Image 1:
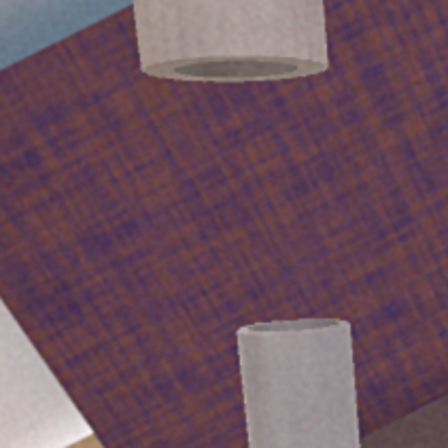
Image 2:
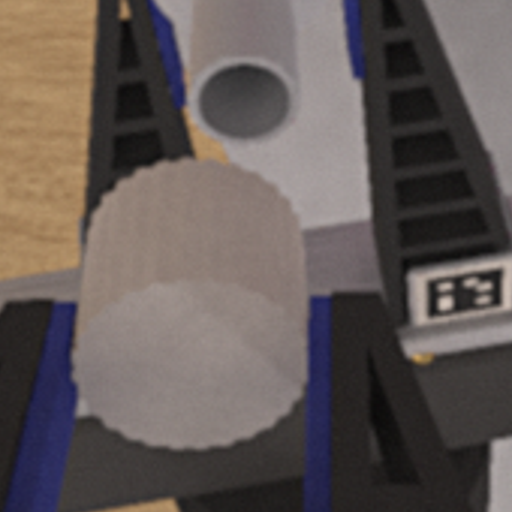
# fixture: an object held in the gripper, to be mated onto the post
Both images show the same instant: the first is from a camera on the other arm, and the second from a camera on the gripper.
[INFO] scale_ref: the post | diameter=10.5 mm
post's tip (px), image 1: [293, 325]
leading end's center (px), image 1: [236, 69]
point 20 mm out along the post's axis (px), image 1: [272, 98]
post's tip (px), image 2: [244, 102]
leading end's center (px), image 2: [196, 242]
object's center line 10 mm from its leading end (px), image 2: [193, 334]
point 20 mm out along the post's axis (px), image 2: [246, 244]
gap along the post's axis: 23.0 mm
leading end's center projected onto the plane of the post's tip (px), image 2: [200, 76]
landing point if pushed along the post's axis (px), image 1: [262, 323]

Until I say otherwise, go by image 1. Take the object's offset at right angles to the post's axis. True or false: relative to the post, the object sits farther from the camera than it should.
True

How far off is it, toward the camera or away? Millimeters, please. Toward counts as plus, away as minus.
-4.0 mm

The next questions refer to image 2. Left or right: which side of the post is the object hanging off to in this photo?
left

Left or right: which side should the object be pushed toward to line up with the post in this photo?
right
